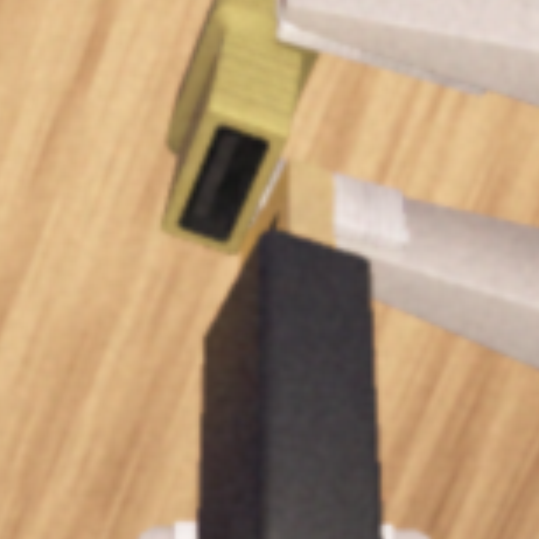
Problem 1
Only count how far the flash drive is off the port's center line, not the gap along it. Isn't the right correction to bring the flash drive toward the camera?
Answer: Yes
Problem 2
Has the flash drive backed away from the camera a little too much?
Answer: Yes
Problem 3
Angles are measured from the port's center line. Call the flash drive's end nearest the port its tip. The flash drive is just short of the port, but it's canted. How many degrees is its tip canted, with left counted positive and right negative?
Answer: +6°
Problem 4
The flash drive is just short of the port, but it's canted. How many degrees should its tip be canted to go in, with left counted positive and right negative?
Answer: -6°
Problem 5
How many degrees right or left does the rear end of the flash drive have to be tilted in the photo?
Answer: 6° left.
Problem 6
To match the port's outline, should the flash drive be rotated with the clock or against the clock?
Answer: against
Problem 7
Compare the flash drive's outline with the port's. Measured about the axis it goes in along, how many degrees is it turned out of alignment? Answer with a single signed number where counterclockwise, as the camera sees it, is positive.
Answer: -4 degrees
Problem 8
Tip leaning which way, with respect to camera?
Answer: Toward the camera.
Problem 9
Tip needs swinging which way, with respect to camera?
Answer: Away from the camera.
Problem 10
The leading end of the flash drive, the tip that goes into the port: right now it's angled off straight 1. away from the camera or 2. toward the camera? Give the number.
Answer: 2
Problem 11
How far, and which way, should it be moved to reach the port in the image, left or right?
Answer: 6.1 mm left
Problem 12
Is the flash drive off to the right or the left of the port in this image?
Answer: The right
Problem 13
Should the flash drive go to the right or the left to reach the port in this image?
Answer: The left
